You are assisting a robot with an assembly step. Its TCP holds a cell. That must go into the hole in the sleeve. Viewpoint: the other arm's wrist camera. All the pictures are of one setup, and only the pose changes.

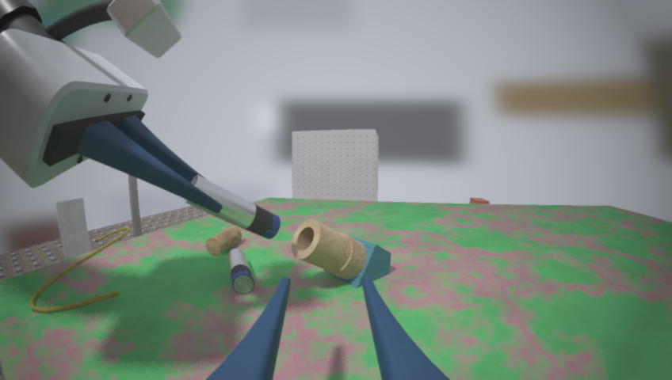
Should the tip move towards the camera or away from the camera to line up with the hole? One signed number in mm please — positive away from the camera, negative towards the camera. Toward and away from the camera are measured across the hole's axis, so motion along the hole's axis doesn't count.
-4
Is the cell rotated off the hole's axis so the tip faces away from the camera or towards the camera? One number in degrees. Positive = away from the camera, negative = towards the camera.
4

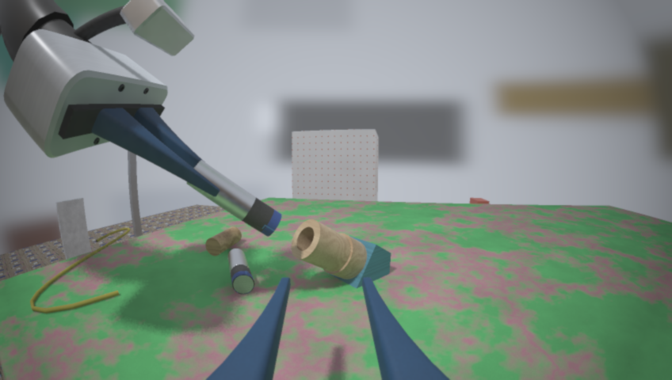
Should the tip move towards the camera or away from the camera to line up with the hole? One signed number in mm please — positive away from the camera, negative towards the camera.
3
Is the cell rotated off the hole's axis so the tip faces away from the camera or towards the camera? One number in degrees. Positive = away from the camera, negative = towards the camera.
-13
